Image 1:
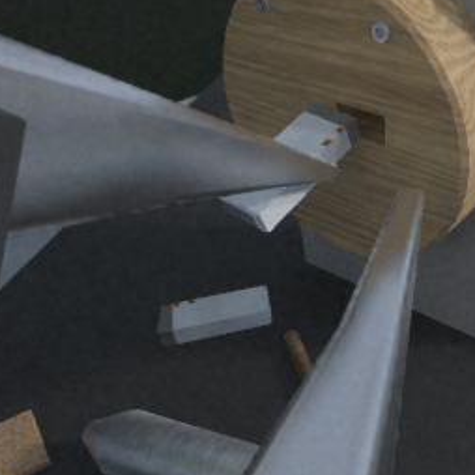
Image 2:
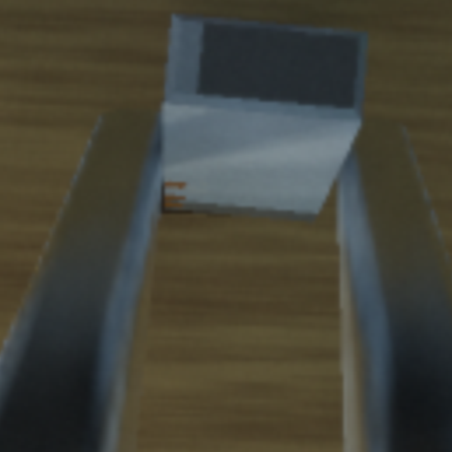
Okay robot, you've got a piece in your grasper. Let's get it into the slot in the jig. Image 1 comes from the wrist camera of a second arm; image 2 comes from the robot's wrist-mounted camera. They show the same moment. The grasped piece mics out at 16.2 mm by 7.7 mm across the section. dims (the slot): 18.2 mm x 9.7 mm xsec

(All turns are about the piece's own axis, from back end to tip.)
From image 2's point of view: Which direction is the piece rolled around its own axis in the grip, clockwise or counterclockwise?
Clockwise
